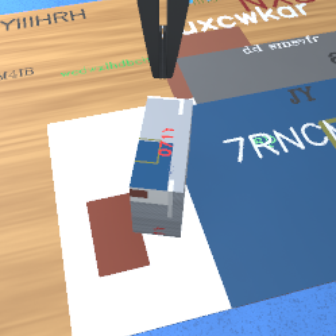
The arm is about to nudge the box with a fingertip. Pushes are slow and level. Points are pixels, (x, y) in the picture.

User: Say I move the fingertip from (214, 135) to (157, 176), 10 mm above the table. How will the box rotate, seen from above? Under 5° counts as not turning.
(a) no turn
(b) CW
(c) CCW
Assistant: c
